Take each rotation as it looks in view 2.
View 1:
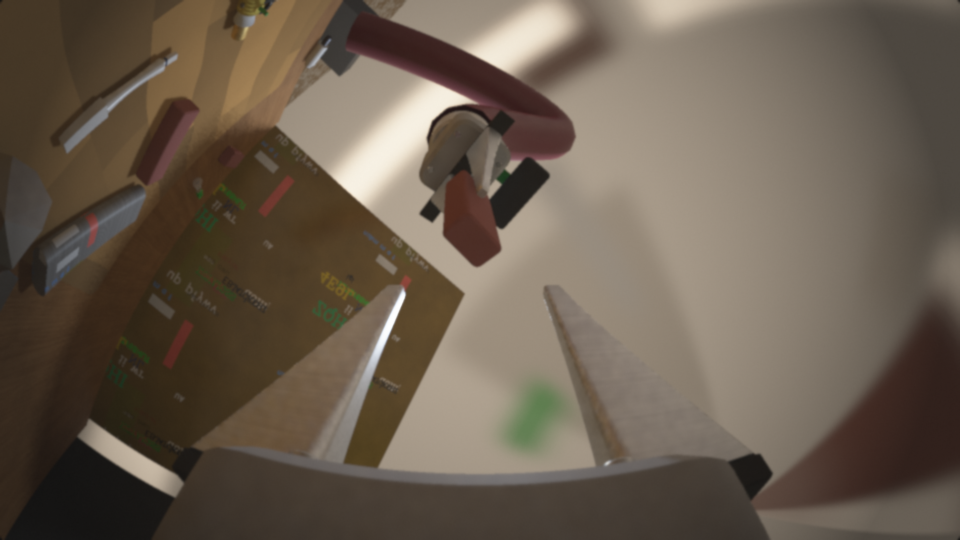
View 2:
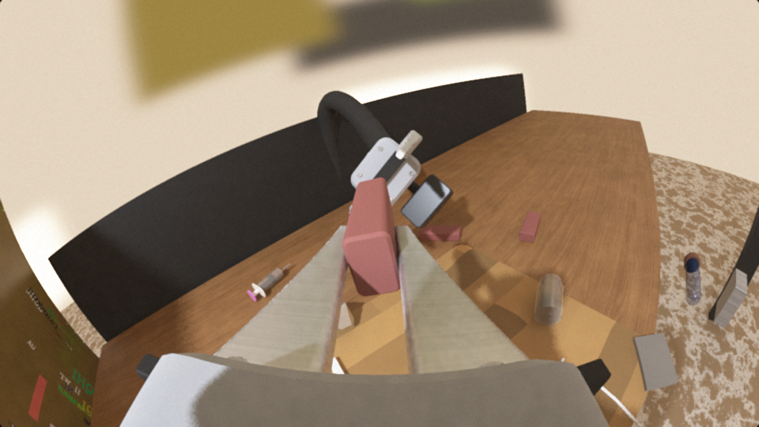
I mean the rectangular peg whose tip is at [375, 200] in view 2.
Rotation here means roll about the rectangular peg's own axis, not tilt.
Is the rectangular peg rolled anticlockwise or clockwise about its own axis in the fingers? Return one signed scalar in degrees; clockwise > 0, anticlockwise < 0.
-12.5

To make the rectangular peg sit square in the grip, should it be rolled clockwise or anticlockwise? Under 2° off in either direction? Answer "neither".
Clockwise

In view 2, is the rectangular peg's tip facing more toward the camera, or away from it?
Away
